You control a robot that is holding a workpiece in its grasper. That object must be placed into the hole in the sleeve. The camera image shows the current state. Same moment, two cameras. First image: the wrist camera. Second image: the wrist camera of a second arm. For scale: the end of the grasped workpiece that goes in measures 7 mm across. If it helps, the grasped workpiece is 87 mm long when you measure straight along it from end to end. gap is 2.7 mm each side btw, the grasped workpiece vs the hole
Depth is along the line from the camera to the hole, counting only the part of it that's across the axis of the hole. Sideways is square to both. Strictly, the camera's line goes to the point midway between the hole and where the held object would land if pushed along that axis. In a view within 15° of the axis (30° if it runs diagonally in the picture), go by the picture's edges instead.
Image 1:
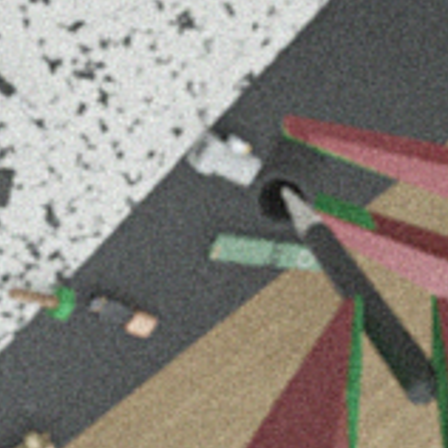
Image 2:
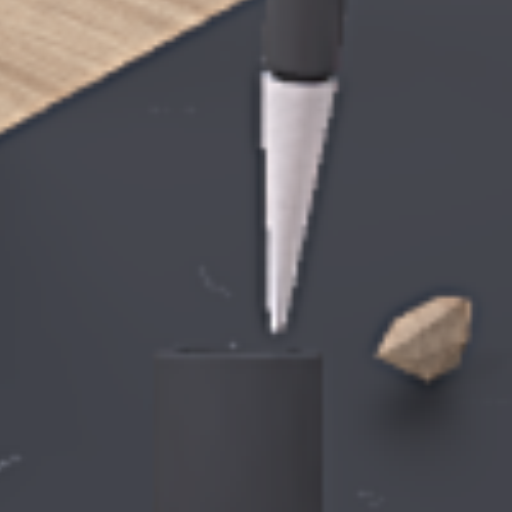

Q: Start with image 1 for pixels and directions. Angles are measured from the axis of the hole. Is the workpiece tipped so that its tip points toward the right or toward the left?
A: Its tip points toward the left.
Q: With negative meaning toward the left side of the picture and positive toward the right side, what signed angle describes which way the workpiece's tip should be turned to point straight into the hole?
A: +23°
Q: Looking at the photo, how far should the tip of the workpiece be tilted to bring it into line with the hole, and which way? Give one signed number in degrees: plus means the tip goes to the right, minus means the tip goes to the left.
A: 23°
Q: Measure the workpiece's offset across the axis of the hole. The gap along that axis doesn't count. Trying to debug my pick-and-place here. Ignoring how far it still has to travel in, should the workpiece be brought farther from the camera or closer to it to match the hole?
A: Farther
